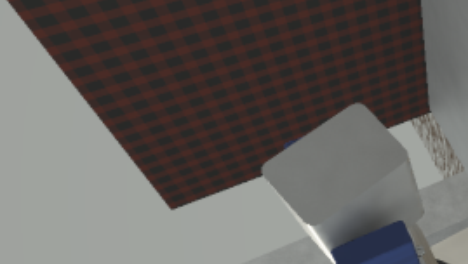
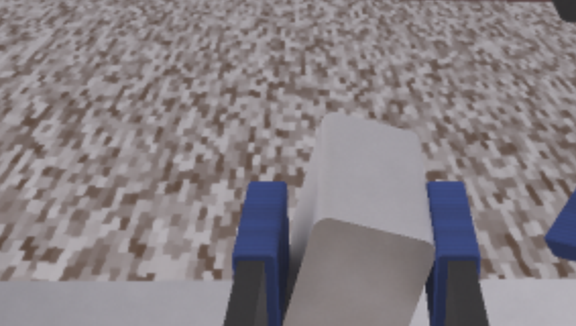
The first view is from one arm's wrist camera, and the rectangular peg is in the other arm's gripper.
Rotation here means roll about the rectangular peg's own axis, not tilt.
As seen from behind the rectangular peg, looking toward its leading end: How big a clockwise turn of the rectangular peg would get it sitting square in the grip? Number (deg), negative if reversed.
-16
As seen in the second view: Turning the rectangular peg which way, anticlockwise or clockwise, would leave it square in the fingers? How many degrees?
Anticlockwise, 16°
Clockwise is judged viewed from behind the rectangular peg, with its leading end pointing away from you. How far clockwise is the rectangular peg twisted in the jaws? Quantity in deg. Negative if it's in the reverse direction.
16
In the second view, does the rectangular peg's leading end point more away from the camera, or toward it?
Away
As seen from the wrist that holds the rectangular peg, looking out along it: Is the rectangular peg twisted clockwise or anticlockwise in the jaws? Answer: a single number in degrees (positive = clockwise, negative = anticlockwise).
16
